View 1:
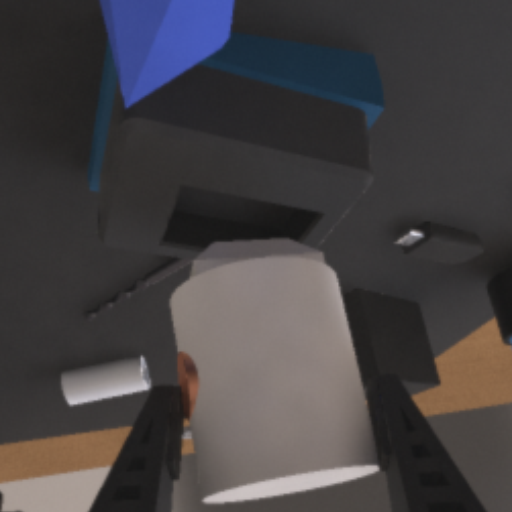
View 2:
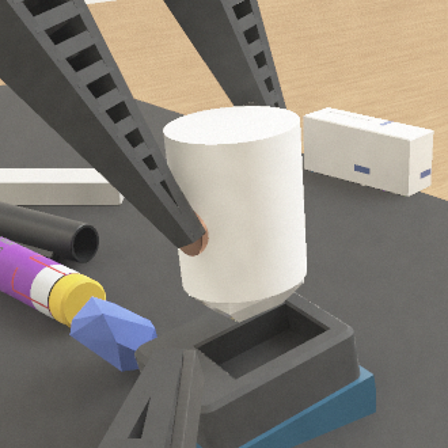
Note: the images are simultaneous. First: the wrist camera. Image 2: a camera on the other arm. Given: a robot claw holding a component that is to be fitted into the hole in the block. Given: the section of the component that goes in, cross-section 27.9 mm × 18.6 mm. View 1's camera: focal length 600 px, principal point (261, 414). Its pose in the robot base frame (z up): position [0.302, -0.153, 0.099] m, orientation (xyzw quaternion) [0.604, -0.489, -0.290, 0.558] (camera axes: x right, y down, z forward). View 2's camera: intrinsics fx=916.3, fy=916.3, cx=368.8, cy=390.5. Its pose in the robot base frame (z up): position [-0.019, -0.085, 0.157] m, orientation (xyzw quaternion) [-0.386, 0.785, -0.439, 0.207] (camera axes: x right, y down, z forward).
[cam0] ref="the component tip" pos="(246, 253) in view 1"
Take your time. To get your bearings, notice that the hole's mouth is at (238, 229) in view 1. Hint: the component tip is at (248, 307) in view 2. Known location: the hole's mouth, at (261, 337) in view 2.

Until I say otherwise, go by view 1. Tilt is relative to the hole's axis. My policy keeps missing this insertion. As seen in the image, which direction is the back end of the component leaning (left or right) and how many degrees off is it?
Right, 8.4 degrees
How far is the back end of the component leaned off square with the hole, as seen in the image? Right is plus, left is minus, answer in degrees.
8.4°
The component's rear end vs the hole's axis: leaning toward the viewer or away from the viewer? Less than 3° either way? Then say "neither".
neither
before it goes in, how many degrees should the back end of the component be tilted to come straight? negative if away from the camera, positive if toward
+2.3°
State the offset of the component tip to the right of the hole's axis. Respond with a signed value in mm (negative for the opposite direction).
+1.6
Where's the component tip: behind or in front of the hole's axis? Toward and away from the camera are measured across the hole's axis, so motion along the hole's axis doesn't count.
in front
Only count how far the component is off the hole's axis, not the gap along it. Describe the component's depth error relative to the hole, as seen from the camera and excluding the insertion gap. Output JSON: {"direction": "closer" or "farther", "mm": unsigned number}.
{"direction": "closer", "mm": 3.9}
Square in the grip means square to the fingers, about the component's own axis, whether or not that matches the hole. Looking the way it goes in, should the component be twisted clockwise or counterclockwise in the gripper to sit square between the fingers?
It should be twisted counterclockwise in the gripper.
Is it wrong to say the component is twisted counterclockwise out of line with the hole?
No
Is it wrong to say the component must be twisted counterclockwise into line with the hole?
Yes
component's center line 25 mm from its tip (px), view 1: (267, 356)
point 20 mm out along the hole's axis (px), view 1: (241, 307)
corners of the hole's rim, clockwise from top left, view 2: (196, 345), (284, 301), (327, 328), (235, 377)
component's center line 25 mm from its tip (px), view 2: (241, 226)
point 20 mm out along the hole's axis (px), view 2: (247, 279)
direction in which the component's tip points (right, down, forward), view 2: [0.01, 0.85, 0.53]
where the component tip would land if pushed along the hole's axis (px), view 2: (254, 331)
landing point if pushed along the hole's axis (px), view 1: (245, 219)
